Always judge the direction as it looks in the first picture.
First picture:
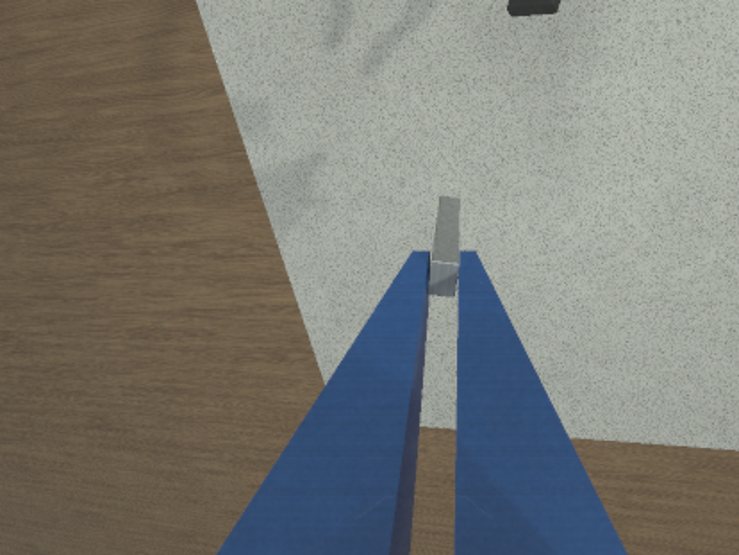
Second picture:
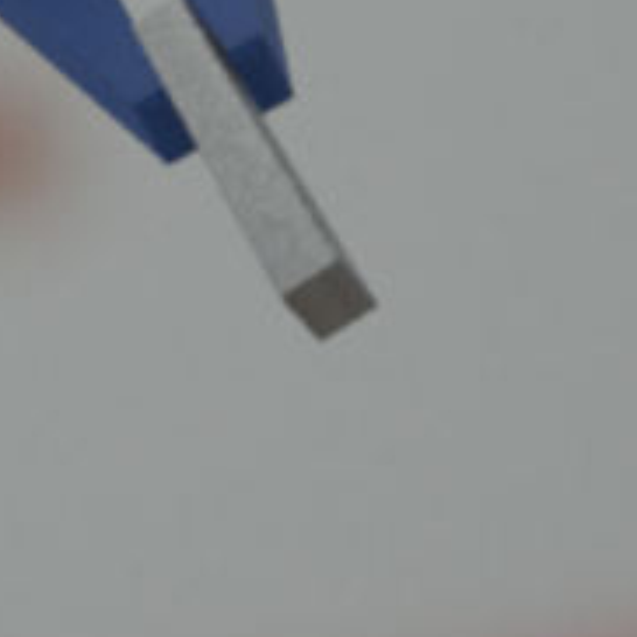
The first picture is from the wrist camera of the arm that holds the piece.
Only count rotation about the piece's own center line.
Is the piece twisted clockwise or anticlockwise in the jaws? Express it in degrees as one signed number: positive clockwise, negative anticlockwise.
8
